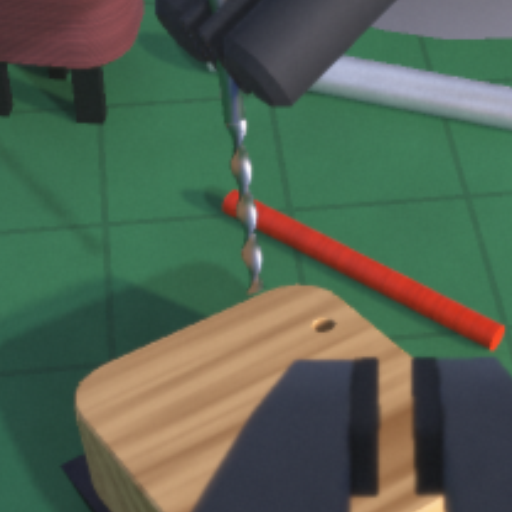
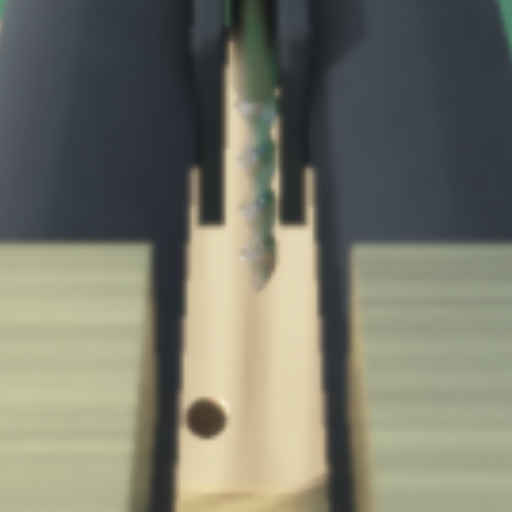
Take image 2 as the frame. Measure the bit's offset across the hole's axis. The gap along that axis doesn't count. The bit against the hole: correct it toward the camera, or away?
toward the camera
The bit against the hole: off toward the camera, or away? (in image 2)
away
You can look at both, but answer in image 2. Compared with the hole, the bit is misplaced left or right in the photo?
Right
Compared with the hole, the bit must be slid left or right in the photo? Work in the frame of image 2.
Left
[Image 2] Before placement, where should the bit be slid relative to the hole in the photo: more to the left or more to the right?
It should be slid more to the left.
